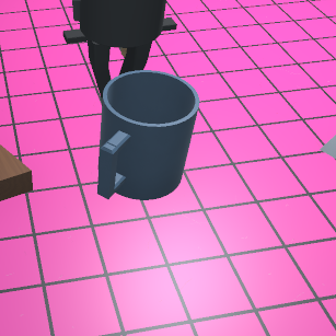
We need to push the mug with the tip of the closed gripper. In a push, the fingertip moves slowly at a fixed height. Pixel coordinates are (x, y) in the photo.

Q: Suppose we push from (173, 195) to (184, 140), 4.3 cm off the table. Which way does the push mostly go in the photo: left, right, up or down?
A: up

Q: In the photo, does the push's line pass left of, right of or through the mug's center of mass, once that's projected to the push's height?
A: Right of it

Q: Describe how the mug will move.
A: It slides, and turns counterclockwise by about 35° (seen from above).
